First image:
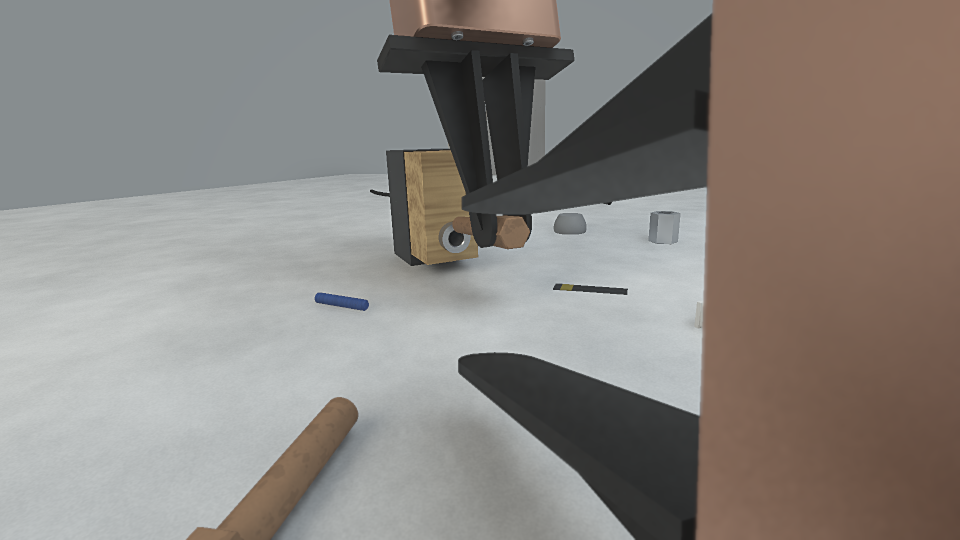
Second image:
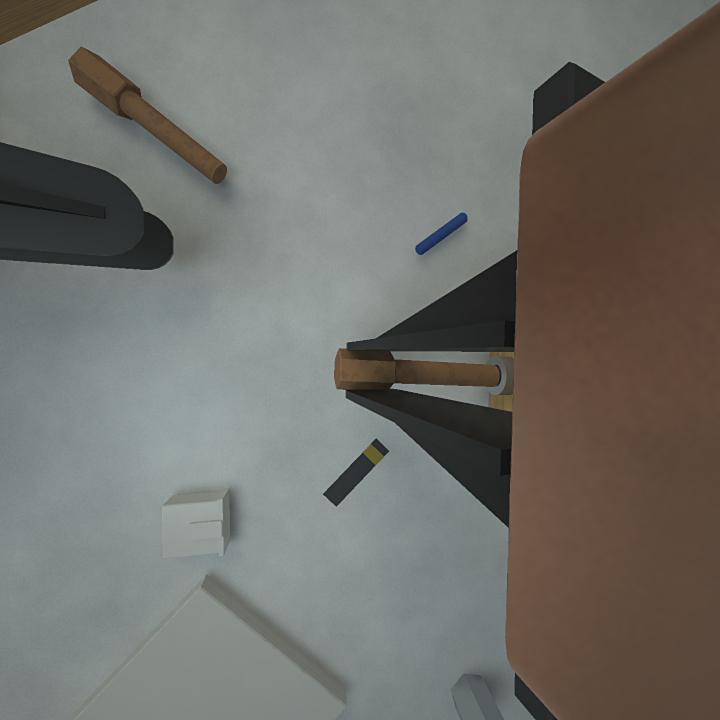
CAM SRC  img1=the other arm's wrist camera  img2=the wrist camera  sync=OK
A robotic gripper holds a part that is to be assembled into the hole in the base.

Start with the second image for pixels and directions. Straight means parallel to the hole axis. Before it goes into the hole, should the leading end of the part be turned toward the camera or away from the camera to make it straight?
toward

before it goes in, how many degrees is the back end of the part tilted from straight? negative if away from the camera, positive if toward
+6°
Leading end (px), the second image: x=492, y=375
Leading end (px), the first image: x=460, y=224
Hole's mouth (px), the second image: x=494, y=375
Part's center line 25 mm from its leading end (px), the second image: x=439, y=373

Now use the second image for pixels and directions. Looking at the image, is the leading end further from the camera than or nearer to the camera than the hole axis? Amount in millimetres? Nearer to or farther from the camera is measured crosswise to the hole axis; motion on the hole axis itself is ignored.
Nearer, 9.4 mm

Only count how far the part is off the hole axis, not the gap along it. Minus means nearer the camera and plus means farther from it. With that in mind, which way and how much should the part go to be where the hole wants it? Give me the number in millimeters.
+9.4 mm
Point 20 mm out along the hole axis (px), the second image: x=453, y=375
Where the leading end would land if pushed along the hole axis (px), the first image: x=455, y=222
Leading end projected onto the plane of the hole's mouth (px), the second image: x=506, y=376
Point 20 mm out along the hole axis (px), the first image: x=470, y=244
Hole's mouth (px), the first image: x=456, y=238
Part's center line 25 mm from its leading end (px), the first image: x=477, y=227
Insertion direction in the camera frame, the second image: [0.99, 0.02, 0.15]

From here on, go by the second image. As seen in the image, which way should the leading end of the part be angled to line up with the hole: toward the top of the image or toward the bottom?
top

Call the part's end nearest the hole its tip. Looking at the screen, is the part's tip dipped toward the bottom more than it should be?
Yes
